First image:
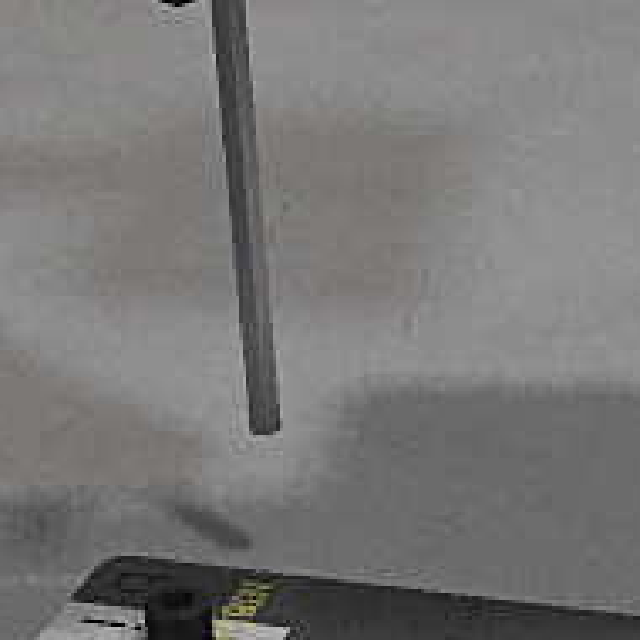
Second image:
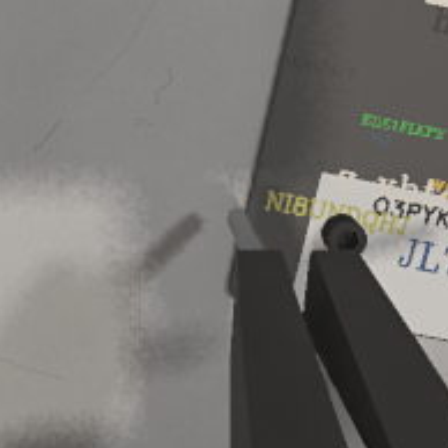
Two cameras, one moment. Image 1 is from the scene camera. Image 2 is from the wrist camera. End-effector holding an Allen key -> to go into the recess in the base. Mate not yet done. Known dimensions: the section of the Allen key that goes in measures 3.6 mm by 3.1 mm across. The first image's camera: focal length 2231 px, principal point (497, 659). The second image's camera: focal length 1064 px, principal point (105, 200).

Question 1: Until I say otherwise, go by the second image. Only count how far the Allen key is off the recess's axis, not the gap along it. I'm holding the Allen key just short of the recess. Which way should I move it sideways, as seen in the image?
Right.
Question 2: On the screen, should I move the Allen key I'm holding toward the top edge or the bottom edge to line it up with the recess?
bottom
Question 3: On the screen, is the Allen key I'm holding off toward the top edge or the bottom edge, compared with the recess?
top
